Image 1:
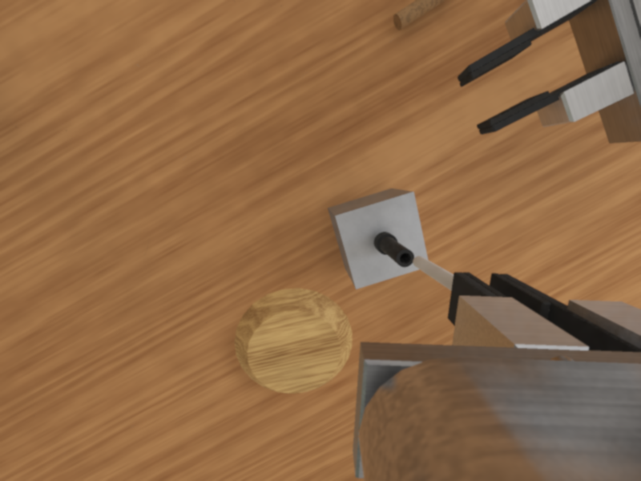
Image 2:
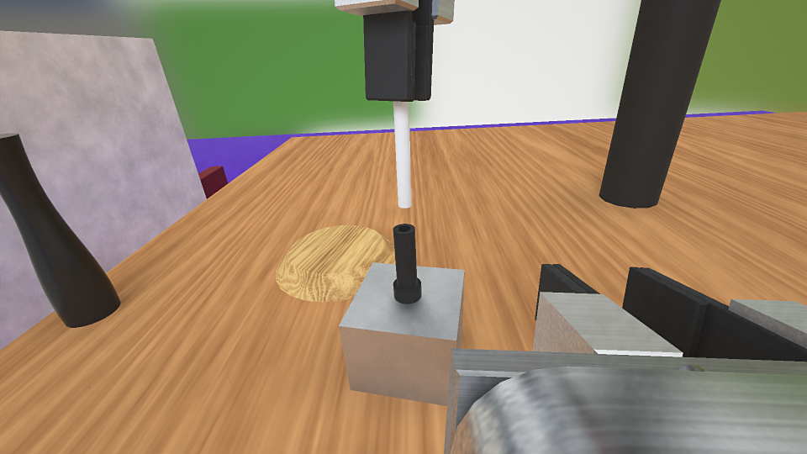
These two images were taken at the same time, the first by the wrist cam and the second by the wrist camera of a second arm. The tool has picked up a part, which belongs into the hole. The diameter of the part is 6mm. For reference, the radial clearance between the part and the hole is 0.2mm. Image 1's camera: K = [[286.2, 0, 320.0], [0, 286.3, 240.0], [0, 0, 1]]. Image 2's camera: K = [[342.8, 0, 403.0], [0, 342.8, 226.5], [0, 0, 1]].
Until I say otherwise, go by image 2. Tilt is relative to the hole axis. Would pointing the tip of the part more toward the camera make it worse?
No
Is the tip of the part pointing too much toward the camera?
No
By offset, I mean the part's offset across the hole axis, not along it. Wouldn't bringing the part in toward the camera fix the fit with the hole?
No
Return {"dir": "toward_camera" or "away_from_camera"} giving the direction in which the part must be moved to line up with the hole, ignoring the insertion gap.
{"dir": "away_from_camera"}
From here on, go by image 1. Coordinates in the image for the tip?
(418, 261)
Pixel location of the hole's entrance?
(405, 258)
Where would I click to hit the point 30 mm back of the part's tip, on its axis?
(451, 281)
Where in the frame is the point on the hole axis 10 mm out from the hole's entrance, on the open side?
(412, 263)
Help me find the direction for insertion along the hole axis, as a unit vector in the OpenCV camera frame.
[-0.09, -0.23, 0.97]
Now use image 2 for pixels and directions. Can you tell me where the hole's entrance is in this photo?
(404, 228)
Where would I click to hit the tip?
(405, 205)
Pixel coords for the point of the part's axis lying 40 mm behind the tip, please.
(401, 111)
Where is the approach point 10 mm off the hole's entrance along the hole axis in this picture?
(402, 209)
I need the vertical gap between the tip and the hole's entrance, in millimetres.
13.0 mm
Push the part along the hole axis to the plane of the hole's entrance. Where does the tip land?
(406, 231)
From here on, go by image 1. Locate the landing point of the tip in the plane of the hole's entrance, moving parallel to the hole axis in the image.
(408, 254)
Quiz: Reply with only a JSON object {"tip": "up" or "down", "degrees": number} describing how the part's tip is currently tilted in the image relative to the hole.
{"tip": "down", "degrees": 2}
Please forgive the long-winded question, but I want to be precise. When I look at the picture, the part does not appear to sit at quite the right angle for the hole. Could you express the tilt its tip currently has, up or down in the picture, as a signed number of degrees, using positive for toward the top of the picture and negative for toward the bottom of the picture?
-2°
